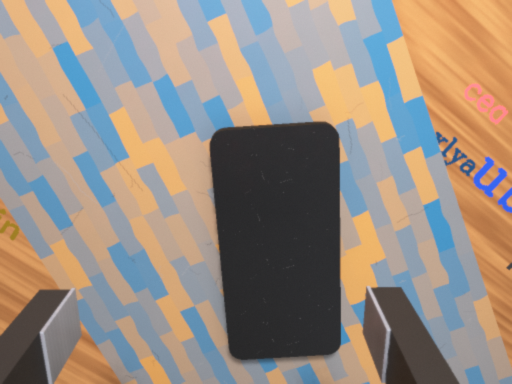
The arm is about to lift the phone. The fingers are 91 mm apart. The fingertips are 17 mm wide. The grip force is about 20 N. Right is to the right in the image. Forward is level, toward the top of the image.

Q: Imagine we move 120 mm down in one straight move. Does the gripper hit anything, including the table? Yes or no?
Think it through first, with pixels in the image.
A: Path of the gripper's tip: (221, 310) to (234, 192)
Height above the table: 118 mm to -3 mm
After 110 mm, a finger hits the phone at (318, 213).
Answer: Yes
